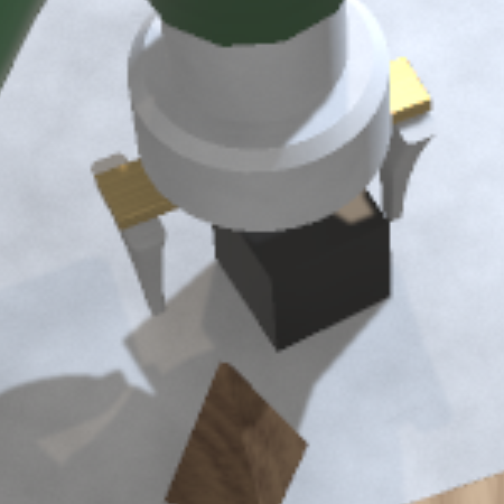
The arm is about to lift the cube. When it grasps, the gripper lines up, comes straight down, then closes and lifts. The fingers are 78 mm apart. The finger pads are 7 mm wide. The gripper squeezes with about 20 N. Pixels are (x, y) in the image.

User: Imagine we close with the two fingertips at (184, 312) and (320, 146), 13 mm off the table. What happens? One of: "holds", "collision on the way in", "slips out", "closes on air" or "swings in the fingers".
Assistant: slips out
